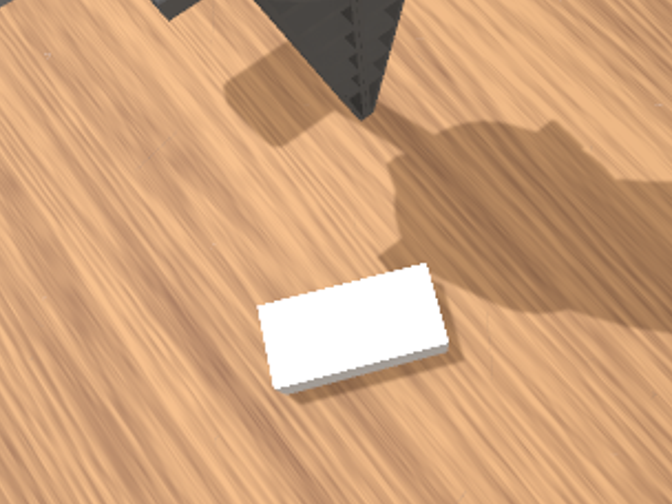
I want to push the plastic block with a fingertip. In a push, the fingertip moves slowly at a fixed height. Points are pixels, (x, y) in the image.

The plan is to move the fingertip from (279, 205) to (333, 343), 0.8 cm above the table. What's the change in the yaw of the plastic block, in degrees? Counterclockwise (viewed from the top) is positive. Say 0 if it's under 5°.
34
